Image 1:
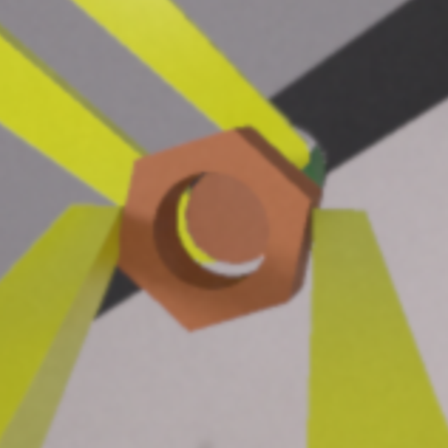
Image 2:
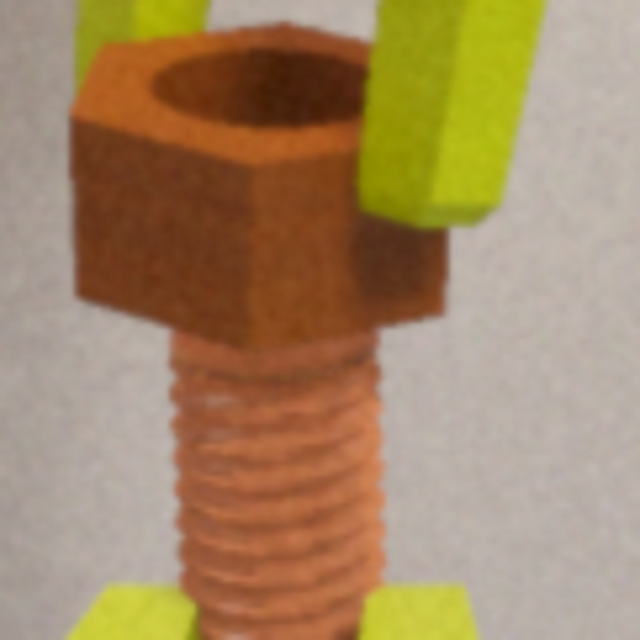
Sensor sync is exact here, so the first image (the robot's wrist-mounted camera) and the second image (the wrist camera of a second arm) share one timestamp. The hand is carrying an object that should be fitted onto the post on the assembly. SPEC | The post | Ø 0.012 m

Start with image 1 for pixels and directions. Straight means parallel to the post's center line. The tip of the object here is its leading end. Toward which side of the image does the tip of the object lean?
Right
